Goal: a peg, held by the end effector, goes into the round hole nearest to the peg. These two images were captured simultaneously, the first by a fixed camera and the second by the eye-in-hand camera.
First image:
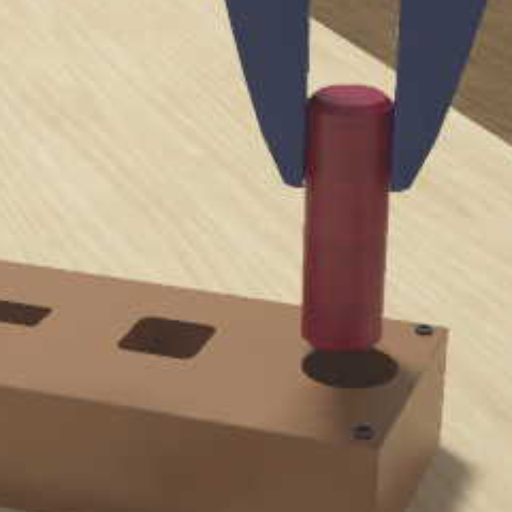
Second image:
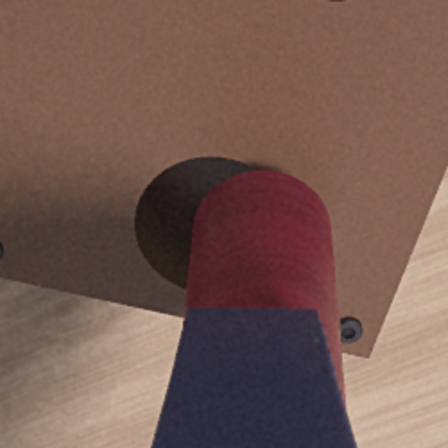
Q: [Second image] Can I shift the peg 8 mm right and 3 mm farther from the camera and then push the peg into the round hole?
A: Not yet. That move goes the wrong way. Shift the peg 8 mm left and 3 mm farther from the camera. Then push it straight in.
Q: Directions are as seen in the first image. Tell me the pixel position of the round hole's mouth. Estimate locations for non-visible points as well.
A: [350, 366]
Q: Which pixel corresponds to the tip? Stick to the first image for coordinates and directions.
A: [341, 339]
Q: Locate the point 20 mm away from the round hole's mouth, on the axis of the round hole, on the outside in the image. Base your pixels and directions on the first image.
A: [353, 293]
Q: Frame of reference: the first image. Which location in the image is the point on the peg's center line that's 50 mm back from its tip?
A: [348, 151]
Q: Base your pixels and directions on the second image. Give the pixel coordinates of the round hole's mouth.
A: [213, 228]
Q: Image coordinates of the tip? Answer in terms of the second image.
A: [262, 226]
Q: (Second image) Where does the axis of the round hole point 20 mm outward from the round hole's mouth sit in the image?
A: [207, 300]
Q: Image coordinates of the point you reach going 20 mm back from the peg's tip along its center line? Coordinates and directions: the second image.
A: [261, 299]
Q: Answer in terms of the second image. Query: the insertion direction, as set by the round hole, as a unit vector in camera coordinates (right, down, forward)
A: [0.01, -0.63, 0.78]
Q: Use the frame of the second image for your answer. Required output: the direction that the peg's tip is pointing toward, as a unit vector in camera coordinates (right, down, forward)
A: [0.01, -0.63, 0.78]
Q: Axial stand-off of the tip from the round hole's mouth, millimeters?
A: 4 mm
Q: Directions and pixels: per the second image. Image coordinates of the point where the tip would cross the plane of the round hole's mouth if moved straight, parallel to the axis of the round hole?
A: [262, 214]
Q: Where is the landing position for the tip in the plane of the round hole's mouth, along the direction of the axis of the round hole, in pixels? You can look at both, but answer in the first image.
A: [340, 352]
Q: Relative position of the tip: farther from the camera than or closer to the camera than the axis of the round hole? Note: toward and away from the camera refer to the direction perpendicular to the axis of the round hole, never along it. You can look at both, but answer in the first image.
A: farther
